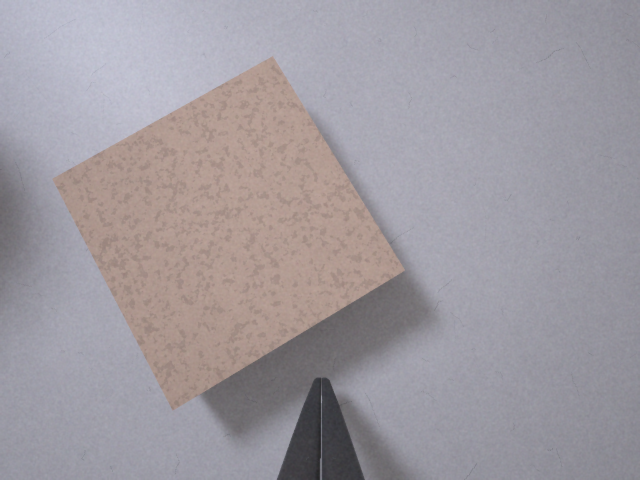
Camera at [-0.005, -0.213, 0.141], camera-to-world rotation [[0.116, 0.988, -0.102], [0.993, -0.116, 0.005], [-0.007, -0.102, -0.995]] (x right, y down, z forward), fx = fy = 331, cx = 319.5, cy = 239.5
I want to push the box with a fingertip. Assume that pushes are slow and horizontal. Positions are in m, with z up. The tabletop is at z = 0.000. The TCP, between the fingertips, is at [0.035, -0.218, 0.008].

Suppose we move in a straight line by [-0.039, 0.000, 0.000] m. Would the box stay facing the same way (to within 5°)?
No

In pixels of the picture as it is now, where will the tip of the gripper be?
[310, 279]

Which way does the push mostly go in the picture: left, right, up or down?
up

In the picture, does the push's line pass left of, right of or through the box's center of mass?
Right of it

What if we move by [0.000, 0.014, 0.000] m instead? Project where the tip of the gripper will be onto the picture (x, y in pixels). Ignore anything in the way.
[358, 376]
